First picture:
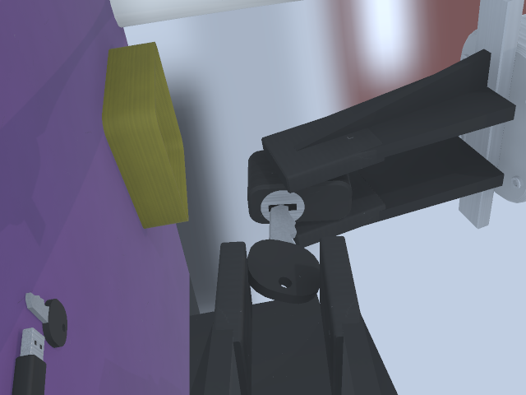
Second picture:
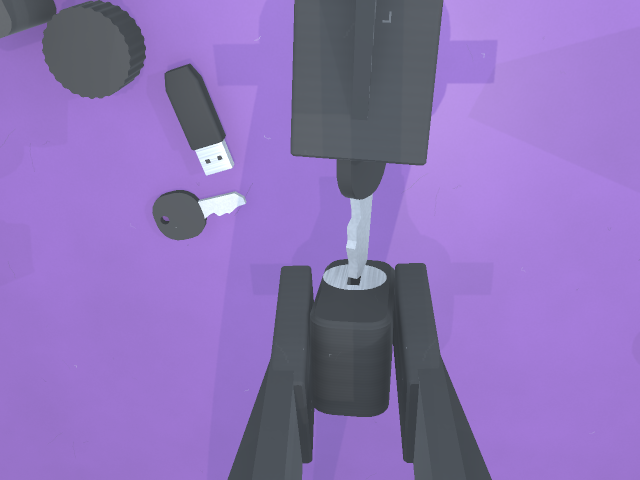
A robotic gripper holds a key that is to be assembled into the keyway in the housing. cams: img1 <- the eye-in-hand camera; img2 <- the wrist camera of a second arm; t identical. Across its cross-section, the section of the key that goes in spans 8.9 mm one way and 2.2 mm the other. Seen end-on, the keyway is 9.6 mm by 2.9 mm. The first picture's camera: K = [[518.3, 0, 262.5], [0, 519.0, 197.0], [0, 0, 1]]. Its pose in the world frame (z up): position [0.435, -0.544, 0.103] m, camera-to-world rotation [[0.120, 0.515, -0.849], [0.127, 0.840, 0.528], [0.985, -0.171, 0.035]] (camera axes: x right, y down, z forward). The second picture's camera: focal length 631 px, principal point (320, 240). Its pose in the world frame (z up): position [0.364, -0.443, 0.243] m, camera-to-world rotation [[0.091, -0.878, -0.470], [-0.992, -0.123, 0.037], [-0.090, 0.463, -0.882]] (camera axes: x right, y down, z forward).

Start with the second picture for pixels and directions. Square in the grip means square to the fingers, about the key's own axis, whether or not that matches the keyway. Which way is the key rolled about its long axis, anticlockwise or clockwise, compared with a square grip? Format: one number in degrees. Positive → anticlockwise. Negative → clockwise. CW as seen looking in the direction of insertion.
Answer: -18
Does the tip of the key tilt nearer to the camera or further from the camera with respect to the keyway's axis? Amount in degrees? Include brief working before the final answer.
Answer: If it were straight, the key would be seen about 66° from end-on
It's seen about 68° from end-on
Its back end leans 68 - 66 = 2° further from the camera, so its tip points nearer to the camera
So: 2° nearer
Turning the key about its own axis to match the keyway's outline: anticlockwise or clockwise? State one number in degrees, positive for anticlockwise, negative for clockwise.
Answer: 18
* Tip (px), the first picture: (283, 208)
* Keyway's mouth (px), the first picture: (282, 207)
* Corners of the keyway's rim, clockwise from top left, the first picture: (268, 205), (296, 203), (296, 210), (268, 211)
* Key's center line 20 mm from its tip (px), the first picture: (283, 246)
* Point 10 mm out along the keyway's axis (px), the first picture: (283, 227)
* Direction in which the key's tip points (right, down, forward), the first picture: [0.03, -0.58, 0.82]
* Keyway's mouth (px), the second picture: (354, 276)
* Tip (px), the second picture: (354, 276)
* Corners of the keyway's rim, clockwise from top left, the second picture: (350, 268), (362, 268), (359, 285), (346, 284)
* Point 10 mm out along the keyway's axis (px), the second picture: (355, 236)
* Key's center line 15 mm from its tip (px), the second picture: (359, 214)
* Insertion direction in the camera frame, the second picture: [0.01, 0.94, 0.35]
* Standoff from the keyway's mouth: 0.3 mm
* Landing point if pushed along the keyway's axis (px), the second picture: (354, 277)
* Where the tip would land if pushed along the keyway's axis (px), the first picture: (283, 207)
